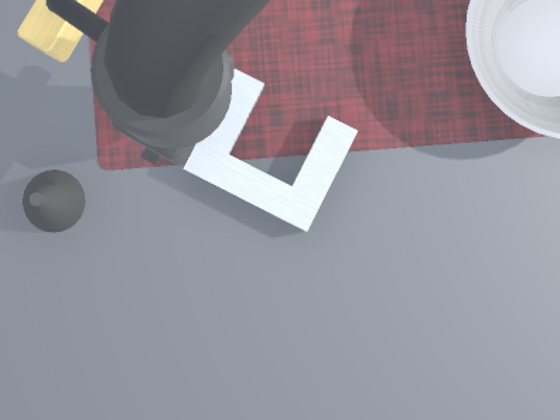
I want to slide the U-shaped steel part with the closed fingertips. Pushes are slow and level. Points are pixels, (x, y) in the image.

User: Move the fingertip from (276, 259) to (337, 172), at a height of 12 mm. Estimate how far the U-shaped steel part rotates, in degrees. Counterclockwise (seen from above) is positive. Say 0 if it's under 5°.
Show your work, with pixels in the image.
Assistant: In the image, it goes mostly up.
The center of mass is at (266, 159).
The push's line passes right of the center of mass.
Pushing up, right of the center of mass, turns it counterclockwise.
Answer: 36
